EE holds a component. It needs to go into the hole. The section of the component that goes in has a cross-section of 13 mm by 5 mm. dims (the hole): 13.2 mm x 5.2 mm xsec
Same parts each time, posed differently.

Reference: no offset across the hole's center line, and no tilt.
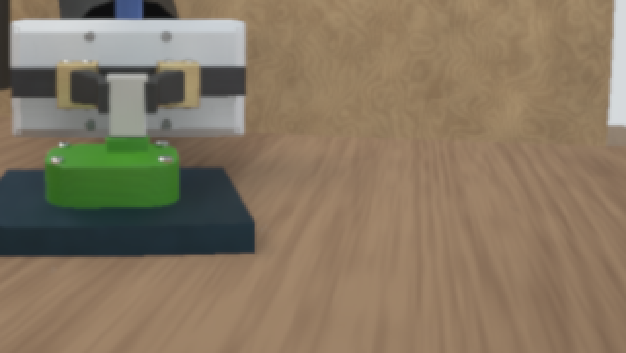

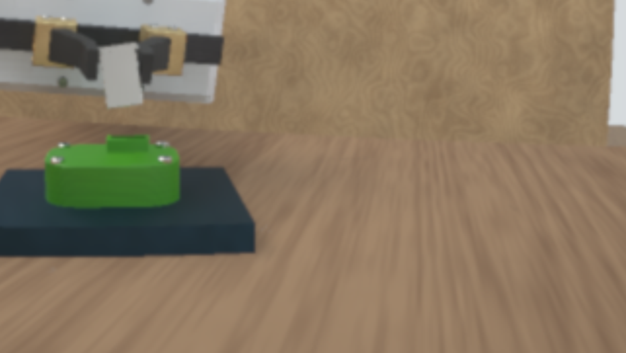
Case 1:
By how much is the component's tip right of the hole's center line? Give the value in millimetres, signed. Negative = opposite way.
-0.7
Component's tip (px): x=125, y=106
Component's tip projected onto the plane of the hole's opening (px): x=125, y=139
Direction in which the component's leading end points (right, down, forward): [0.15, 0.99, -0.01]

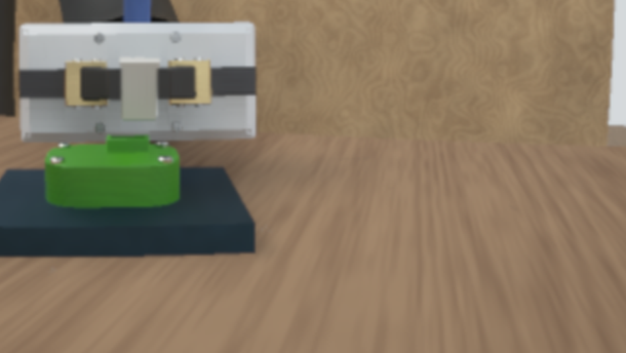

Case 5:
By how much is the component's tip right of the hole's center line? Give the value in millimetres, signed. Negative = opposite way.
+4.2
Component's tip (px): x=138, y=117
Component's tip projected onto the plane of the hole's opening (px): x=138, y=136
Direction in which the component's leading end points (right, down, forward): [-0.06, 0.95, 0.30]

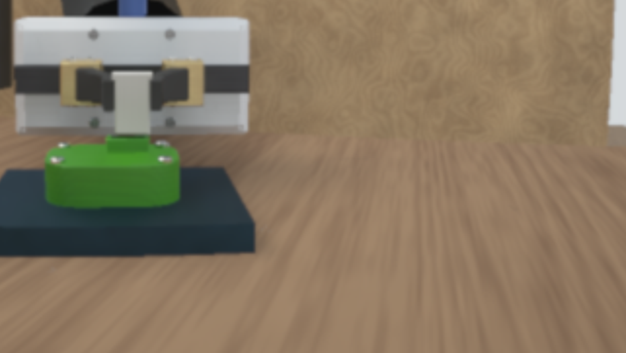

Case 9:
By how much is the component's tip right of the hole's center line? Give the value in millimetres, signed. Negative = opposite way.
+1.8
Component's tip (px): x=132, y=132
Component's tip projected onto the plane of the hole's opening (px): x=132, y=136
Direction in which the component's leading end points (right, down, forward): [-0.01, 0.99, 0.10]

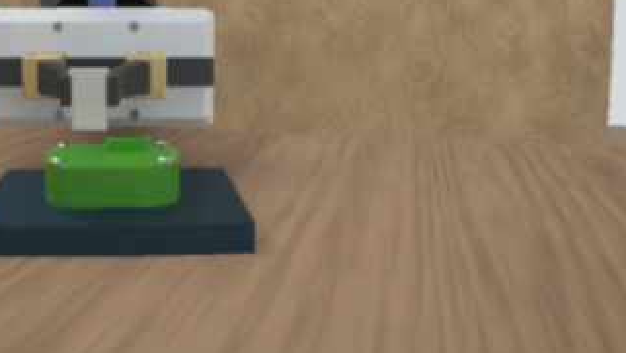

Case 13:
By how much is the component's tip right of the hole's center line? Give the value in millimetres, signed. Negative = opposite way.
-14.1
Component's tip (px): x=90, y=128
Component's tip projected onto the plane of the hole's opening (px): x=90, y=136
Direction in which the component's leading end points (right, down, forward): [0.00, 1.00, 0.07]

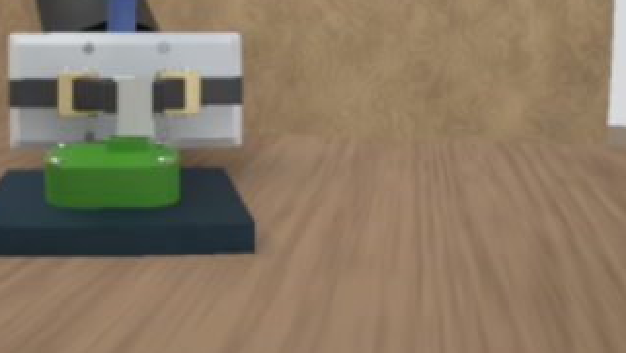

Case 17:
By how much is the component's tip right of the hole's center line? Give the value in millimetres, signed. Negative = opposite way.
+2.7
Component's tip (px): x=135, y=135
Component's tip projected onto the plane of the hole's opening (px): x=135, y=136
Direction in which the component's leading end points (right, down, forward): [0.01, 1.00, 0.02]

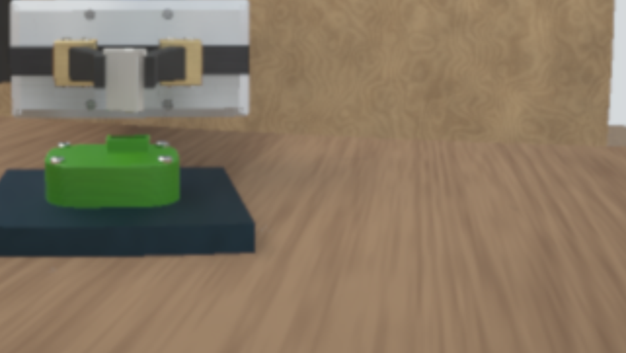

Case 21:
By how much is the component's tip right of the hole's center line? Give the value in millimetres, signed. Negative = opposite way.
-1.1
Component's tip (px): x=124, y=110
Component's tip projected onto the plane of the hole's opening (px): x=125, y=139
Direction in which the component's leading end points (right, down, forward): [-0.02, 0.99, 0.10]

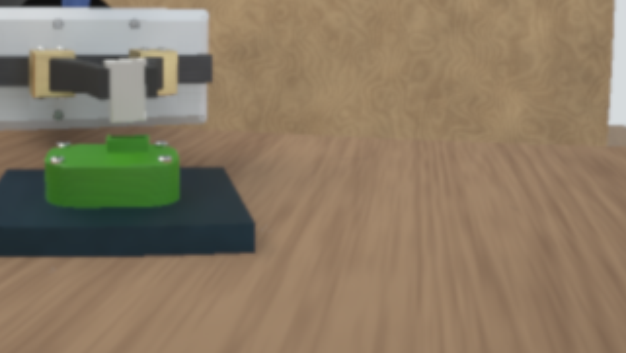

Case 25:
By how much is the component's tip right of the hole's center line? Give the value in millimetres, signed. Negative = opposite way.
-0.1
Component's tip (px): x=127, y=120
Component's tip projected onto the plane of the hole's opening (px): x=127, y=138
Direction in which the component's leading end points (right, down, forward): [0.01, 0.99, 0.12]
